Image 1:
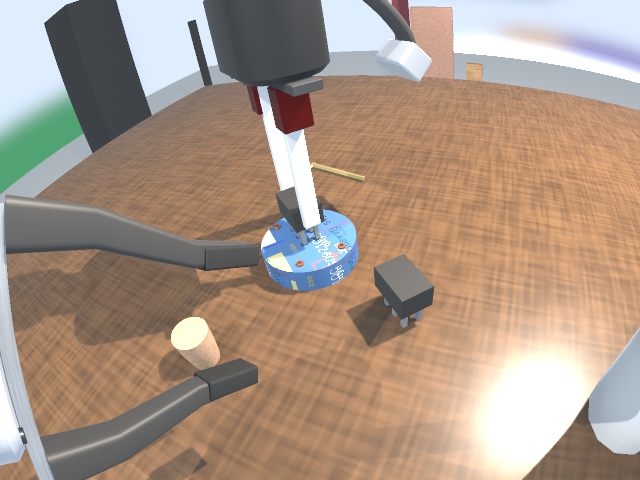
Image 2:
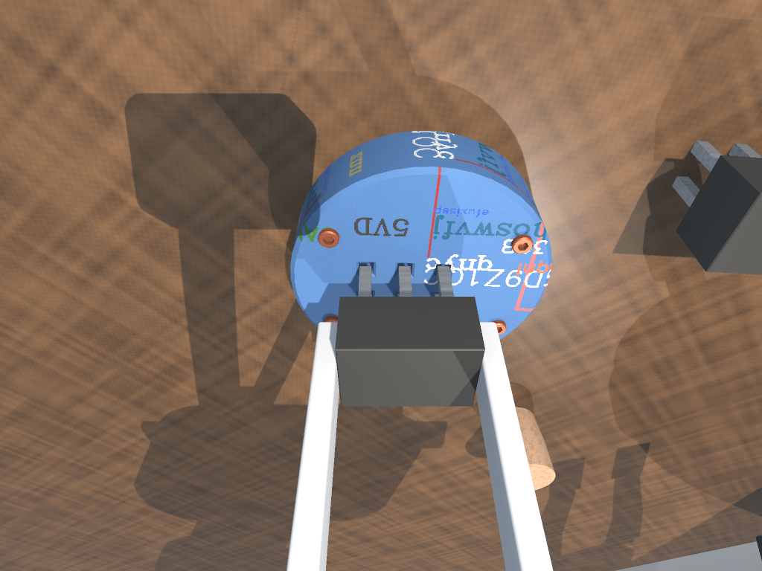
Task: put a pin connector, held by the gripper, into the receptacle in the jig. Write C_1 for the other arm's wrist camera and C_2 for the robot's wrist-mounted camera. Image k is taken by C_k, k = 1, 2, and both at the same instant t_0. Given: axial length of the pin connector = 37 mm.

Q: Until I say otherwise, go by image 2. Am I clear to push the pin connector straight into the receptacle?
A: Not yet. Turn the pin connector 2° clockwise, as seen from its rear end. Then slide it straight in.
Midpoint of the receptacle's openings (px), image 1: (305, 233)
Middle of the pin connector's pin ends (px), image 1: (305, 233)
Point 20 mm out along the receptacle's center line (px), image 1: (300, 214)
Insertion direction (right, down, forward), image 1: [0.14, 0.75, 0.64]
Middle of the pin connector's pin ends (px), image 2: (403, 284)
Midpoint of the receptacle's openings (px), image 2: (403, 284)
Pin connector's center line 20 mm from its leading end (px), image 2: (405, 331)
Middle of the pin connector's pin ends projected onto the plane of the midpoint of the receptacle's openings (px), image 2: (403, 284)
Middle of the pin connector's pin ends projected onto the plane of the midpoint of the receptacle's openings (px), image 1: (305, 233)

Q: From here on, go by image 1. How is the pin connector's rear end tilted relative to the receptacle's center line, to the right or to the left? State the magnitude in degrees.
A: 0°

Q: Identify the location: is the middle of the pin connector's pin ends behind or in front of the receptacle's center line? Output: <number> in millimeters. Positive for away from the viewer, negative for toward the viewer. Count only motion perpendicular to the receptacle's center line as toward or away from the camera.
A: -0.1
